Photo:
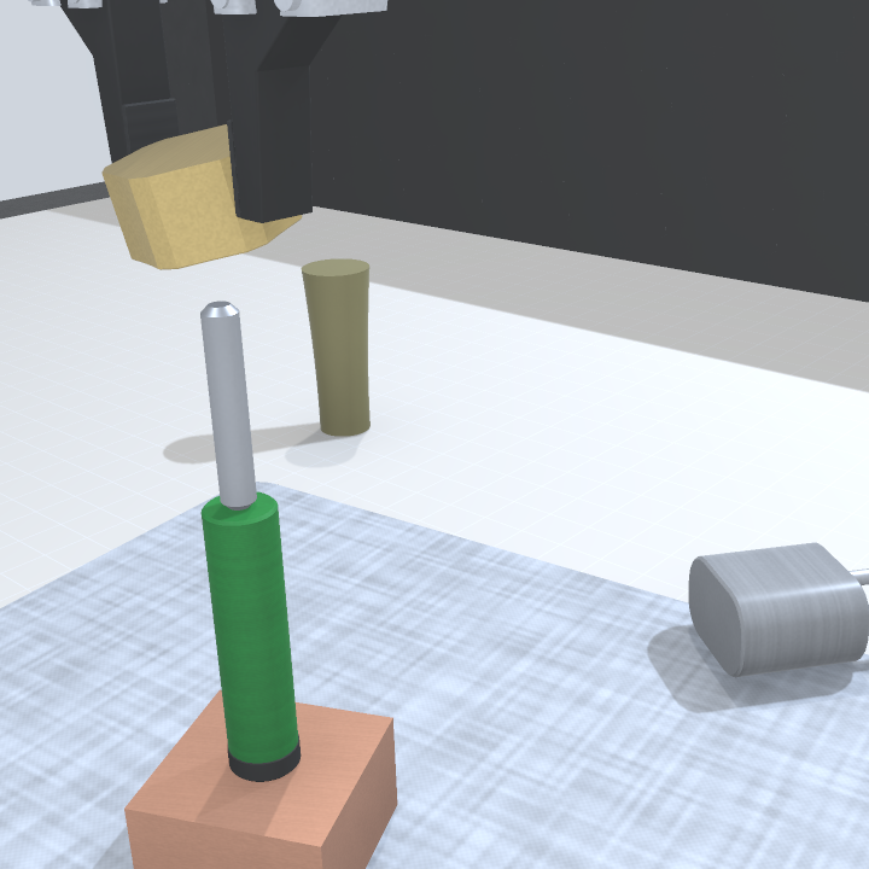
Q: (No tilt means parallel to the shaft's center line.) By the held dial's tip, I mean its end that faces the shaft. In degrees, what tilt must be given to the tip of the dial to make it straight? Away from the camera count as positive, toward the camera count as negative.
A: -2.4°
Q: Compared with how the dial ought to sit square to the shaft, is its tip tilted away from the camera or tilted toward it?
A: Away from the camera
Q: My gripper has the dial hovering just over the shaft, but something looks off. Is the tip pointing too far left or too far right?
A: Too far right.
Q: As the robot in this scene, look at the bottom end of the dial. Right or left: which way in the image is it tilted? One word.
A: right
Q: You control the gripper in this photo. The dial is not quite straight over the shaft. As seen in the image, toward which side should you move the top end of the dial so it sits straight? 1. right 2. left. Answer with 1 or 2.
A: 1
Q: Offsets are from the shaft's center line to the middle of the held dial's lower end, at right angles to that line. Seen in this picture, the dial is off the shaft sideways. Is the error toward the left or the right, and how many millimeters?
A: Toward the right, 1.0 mm
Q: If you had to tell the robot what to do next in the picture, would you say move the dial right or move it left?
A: I'd say move it left.
